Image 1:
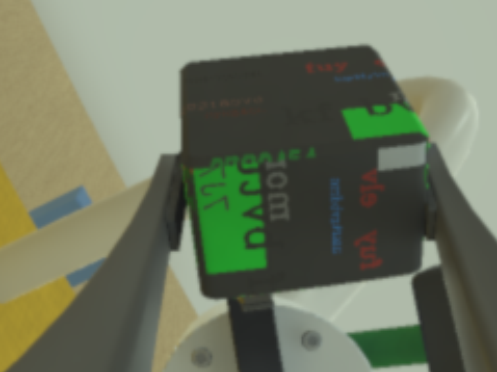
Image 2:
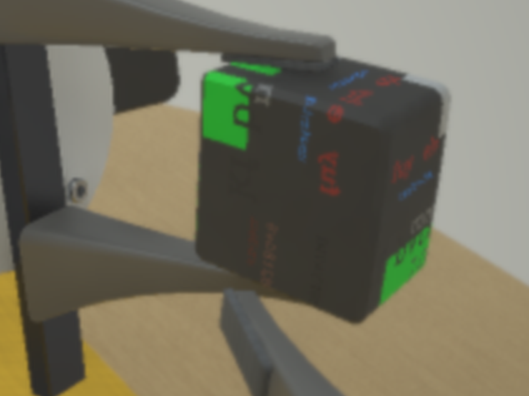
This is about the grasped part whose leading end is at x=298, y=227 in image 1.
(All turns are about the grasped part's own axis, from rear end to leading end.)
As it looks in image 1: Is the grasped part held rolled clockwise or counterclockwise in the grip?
Counterclockwise
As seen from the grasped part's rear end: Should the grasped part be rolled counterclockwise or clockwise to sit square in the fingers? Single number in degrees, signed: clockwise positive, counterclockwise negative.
7
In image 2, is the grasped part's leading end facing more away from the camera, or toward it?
Toward
